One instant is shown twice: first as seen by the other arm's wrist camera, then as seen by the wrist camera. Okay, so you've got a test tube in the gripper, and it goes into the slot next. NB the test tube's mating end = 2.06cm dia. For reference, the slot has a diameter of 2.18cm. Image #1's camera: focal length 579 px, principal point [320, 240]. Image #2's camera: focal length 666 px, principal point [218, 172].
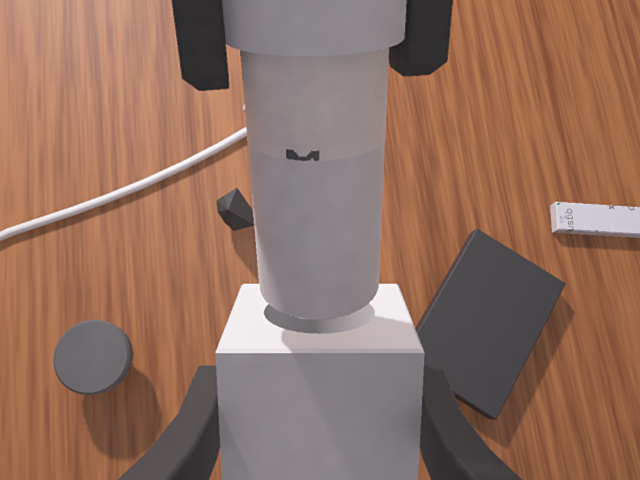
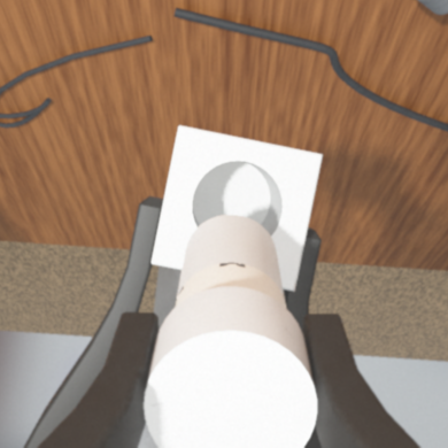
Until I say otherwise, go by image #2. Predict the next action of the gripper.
Tilt the test tube's tail end 3.7 degrees right and 14.0 degrees up in the image, pivoting on its tip. Shift the test tube 2.2 mm right and 10.6 mm up in the image. Then guide it straight in.
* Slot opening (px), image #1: [319, 310]
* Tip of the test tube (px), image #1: [319, 287]
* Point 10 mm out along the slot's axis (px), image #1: [319, 261]
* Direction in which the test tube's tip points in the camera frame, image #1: [0.02, 0.87, 0.49]
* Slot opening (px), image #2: [237, 206]
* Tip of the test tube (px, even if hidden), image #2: [230, 256]
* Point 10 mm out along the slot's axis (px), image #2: [240, 209]
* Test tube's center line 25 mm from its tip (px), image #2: [230, 307]
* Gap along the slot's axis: 8.7 mm
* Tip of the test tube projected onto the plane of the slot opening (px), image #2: [228, 250]
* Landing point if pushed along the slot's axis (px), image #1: [319, 333]
